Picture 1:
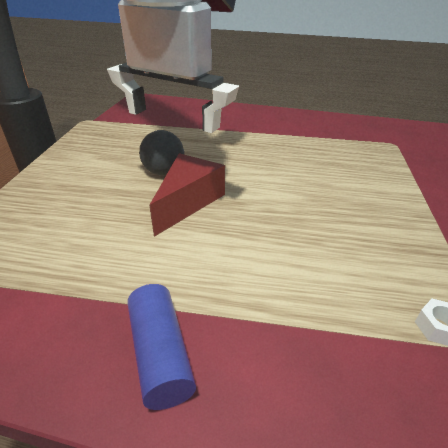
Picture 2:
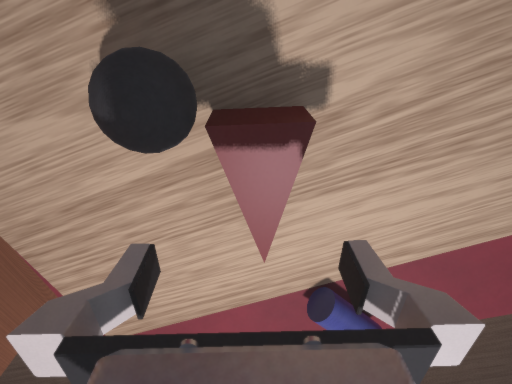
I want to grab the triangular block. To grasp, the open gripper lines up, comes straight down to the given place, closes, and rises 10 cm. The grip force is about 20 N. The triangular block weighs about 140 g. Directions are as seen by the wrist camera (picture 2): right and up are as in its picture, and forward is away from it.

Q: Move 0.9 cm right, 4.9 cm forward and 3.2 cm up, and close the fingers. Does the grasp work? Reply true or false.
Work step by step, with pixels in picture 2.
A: Open fingertips: (200, 187) and (330, 186)
Their height above the table: 5.0 cm
Way in: clear.
Between the pads: nothing. They close 0.6 cm short of it.
Answer: false

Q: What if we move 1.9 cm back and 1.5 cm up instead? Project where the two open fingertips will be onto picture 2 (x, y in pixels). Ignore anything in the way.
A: (139, 229) and (355, 226)

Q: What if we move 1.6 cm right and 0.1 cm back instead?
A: (193, 258) and (376, 254)

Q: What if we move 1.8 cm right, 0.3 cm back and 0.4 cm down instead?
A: (195, 268) and (382, 265)

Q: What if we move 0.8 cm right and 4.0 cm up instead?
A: (174, 170) and (356, 168)
